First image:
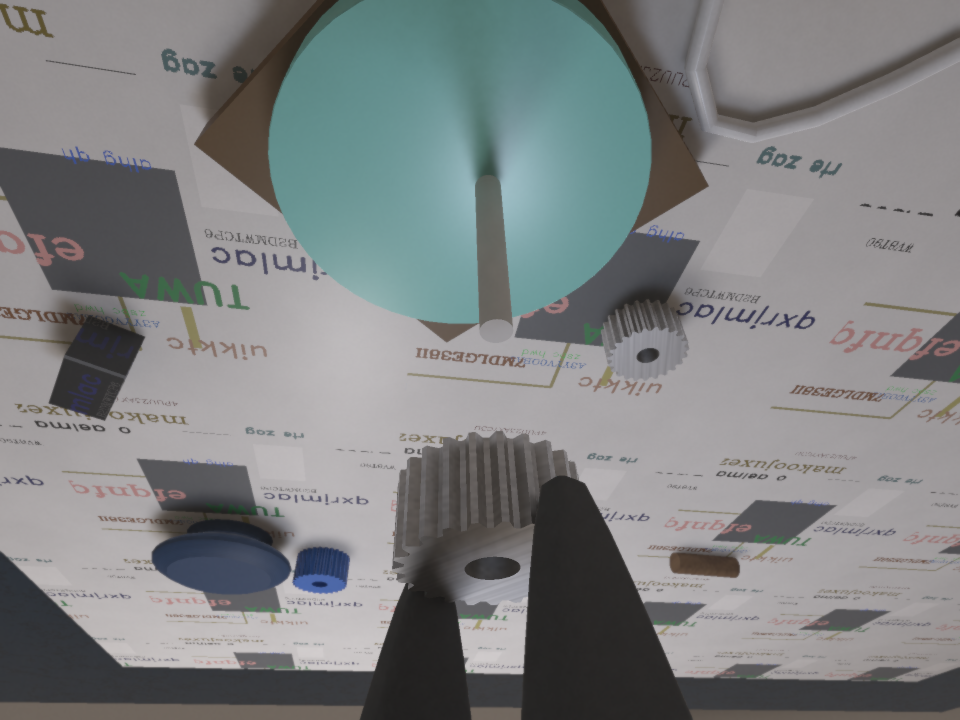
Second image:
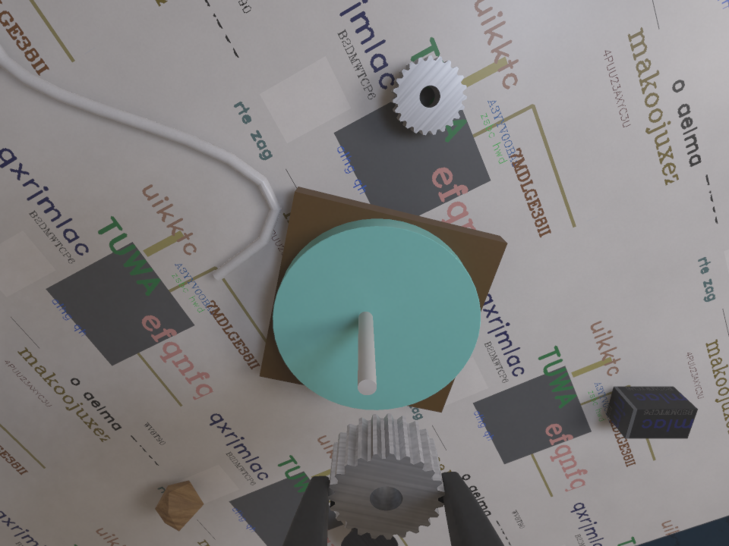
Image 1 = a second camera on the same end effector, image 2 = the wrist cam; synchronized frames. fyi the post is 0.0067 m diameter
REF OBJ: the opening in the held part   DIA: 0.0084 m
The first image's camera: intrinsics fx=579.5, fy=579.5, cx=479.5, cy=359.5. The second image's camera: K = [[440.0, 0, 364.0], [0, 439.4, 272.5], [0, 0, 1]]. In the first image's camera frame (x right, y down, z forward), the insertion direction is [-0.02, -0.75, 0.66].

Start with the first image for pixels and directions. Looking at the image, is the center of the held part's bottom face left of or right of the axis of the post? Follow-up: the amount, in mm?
left, 3 mm
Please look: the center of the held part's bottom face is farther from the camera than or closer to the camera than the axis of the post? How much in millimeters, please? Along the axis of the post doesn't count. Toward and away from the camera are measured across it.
farther, 4 mm
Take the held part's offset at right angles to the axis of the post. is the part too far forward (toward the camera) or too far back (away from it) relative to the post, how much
too far back, 4 mm
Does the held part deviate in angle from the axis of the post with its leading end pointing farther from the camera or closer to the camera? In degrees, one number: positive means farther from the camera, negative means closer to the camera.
1
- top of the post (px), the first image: [496, 331]
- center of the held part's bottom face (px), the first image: [488, 483]
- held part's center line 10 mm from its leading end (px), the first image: [491, 540]
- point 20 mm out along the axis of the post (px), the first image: [501, 413]
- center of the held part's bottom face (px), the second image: [384, 455]
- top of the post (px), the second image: [367, 387]
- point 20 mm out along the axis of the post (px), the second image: [368, 427]
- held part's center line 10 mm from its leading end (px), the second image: [385, 484]
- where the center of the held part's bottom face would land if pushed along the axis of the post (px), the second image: [379, 387]
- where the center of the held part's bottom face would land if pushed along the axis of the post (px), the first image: [483, 344]
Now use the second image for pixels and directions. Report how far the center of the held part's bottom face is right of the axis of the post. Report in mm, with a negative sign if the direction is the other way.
4
